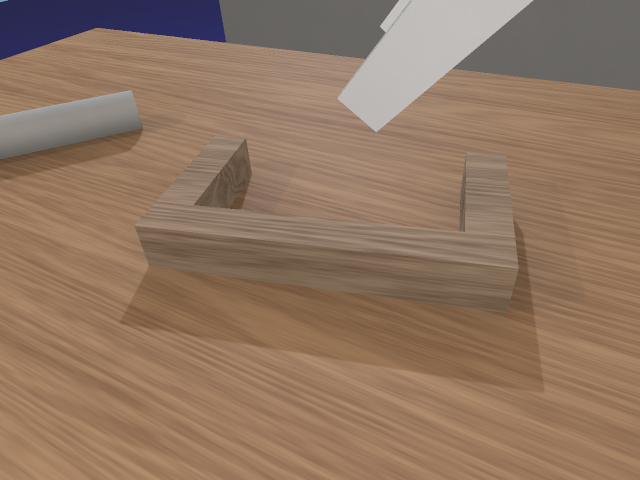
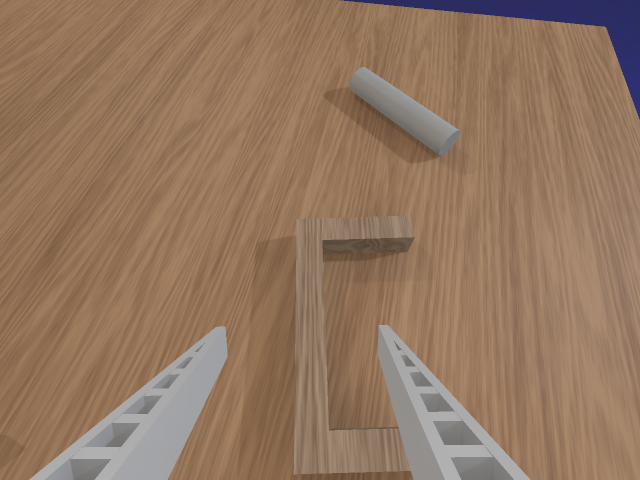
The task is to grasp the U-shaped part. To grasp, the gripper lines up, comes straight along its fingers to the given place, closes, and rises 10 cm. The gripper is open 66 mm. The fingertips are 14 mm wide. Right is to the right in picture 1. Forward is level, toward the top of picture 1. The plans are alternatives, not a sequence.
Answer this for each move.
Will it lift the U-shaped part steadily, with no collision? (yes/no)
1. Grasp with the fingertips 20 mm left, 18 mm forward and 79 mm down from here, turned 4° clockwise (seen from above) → yes
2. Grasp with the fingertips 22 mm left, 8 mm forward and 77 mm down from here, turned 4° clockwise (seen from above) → yes
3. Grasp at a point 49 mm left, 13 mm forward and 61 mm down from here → no
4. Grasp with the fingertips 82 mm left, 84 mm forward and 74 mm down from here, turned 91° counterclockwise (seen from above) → yes
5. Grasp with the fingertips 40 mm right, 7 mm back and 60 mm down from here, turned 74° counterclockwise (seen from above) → no
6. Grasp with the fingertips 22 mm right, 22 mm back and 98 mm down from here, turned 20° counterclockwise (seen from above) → no
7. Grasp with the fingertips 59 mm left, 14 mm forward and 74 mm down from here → yes
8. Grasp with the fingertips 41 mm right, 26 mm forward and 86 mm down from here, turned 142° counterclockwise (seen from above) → no
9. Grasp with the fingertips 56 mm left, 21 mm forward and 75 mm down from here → yes
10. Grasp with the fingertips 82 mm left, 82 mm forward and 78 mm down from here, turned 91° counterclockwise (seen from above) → yes
